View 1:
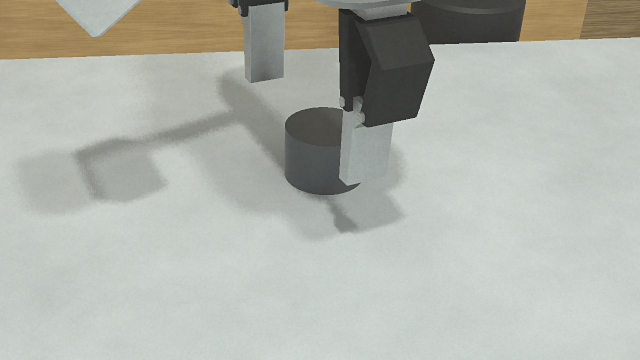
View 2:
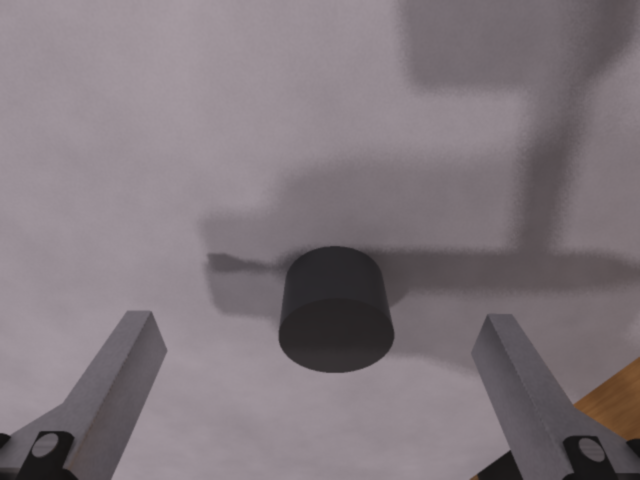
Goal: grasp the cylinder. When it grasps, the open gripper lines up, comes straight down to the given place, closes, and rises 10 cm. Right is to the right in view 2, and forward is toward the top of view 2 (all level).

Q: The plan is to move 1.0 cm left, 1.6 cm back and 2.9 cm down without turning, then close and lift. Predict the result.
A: It's held firmly, and lifts cleanly.

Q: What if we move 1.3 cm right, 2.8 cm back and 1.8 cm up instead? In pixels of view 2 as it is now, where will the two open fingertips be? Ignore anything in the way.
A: [201, 430] and [513, 433]

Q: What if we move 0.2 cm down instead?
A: [162, 327] and [476, 330]

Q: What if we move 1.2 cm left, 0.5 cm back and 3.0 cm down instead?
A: [162, 281] and [418, 284]

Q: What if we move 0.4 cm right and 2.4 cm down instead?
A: [193, 282] and [465, 284]
